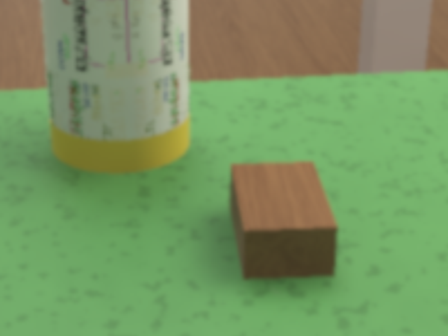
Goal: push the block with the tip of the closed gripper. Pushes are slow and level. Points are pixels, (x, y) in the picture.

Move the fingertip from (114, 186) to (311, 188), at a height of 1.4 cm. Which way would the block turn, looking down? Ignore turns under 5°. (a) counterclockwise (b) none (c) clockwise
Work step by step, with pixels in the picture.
In the picture, it goes mostly right.
The center of mass is at (280, 217). Projected to the push's height, it's at (280, 206).
The push's line passes above the center of mass.
Pushing right, above the center of mass, turns it clockwise.
Answer: c
